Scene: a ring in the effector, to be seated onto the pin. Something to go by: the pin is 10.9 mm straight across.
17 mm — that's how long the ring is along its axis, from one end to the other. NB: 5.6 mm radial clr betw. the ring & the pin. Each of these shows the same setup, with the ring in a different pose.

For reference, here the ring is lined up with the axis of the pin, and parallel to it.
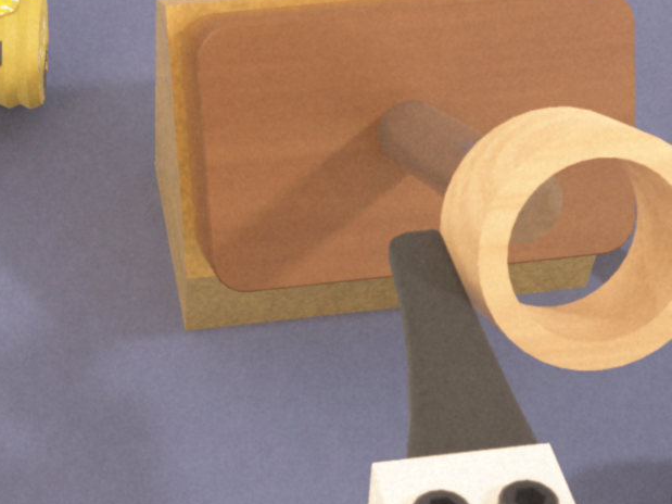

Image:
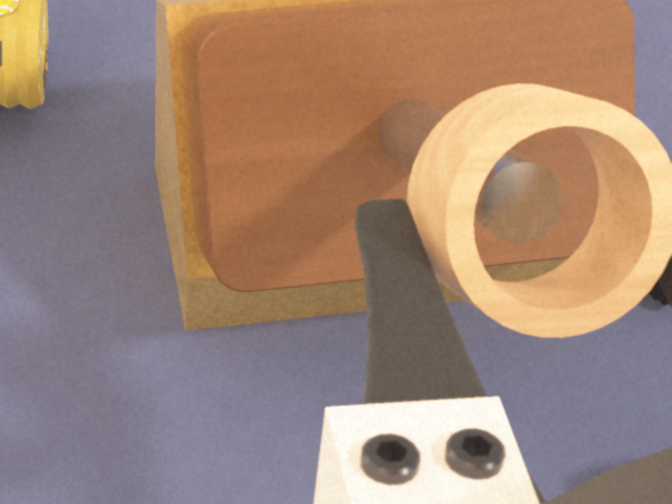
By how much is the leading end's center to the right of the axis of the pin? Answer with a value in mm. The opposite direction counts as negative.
-3.0
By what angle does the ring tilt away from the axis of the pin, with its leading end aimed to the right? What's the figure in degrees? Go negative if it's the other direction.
-2
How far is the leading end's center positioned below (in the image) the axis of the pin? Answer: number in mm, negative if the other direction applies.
-2.1
